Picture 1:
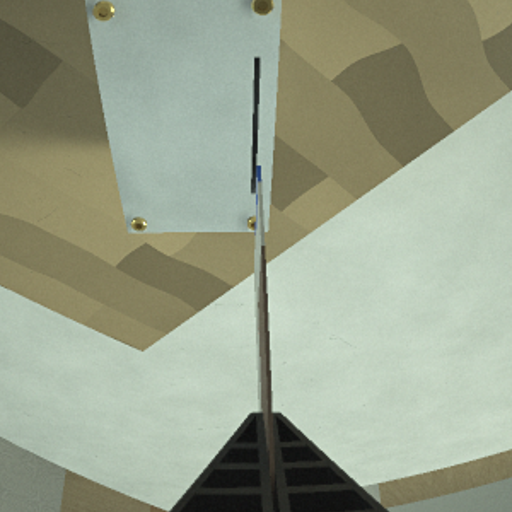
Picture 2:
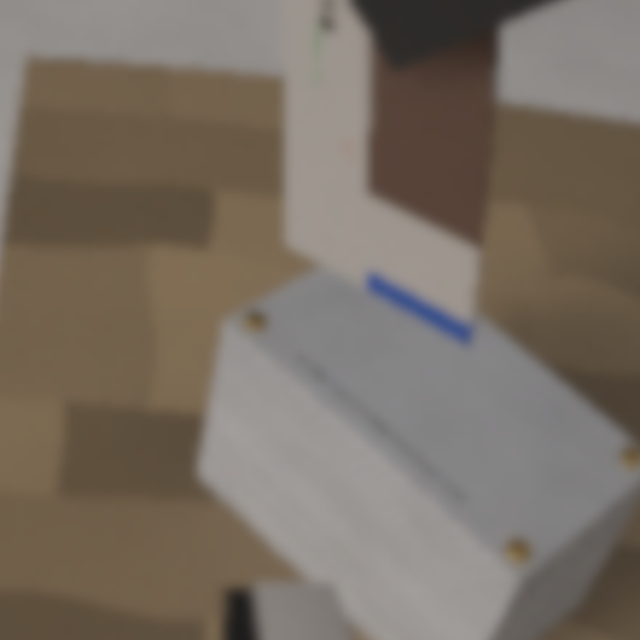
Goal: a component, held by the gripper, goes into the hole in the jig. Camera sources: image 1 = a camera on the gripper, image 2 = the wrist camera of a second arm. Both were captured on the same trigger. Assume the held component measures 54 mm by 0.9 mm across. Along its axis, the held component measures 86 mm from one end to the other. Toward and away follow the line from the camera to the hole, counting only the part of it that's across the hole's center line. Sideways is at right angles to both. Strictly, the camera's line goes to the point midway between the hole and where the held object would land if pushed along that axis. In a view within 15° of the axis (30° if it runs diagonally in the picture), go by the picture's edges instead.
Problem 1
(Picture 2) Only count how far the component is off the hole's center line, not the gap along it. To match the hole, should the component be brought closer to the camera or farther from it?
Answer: Closer
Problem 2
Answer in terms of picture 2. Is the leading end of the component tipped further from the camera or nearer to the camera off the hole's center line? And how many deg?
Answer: 6 degrees nearer
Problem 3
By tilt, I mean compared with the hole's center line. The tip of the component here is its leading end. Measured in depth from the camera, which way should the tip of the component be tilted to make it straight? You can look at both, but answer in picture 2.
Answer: Away from the camera
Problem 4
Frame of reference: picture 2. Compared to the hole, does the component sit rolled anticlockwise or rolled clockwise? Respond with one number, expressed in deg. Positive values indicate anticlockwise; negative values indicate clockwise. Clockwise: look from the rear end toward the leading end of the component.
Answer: 1
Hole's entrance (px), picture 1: (255, 131)
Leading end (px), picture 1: (256, 225)
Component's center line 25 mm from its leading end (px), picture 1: (259, 300)
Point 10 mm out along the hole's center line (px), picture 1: (256, 147)
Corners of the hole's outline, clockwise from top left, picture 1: (254, 58), (260, 58), (255, 192), (250, 192)
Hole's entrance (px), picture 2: (380, 426)
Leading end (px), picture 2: (374, 292)
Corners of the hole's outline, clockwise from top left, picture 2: (298, 359), (303, 356), (465, 497), (460, 501)
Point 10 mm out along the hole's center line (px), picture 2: (389, 398)
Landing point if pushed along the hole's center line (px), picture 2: (345, 395)
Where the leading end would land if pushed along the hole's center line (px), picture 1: (253, 159)
